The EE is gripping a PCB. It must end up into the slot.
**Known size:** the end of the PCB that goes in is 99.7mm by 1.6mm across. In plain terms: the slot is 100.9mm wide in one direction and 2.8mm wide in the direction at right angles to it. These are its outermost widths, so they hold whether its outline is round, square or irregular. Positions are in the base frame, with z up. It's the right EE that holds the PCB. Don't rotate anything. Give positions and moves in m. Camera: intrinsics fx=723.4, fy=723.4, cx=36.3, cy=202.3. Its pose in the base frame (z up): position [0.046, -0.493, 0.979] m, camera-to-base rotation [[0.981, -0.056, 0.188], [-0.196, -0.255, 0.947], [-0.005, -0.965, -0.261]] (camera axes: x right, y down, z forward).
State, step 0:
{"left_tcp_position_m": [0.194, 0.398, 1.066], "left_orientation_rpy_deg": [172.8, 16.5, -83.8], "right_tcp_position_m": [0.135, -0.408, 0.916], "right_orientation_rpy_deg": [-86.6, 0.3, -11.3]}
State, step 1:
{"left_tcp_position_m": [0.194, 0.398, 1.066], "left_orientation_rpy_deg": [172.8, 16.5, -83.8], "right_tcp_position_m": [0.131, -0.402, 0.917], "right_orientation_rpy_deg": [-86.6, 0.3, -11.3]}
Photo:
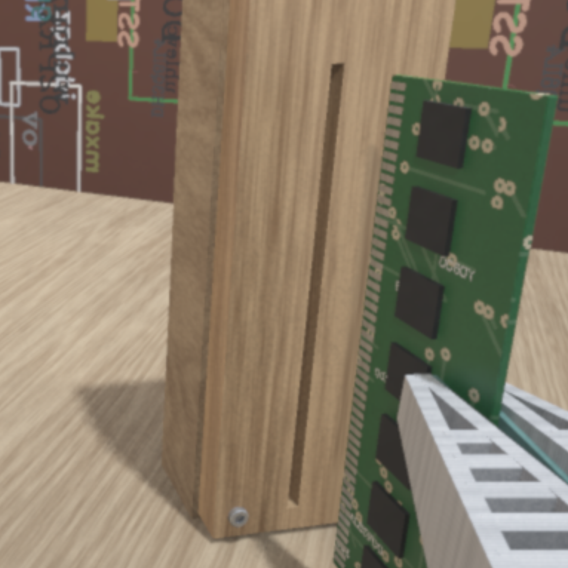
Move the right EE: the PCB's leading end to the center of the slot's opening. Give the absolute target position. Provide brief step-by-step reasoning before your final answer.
Now at [0.131, -0.402, 0.917]
Move by [0.000, 0.018, 0.000]
x: 0.131 + 0.000 = 0.131
y: -0.402 + 0.018 = -0.384
z: 0.917 + 0.000 = 0.917
So: [0.131, -0.384, 0.917]
